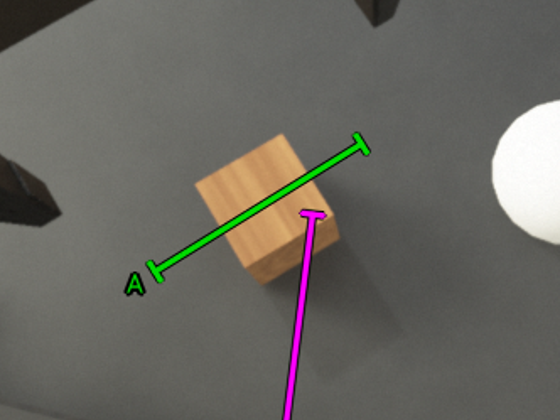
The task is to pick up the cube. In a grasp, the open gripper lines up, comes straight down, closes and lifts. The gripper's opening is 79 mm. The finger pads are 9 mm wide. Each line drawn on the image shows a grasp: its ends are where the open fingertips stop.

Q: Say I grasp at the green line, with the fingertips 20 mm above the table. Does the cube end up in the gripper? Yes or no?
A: Yes
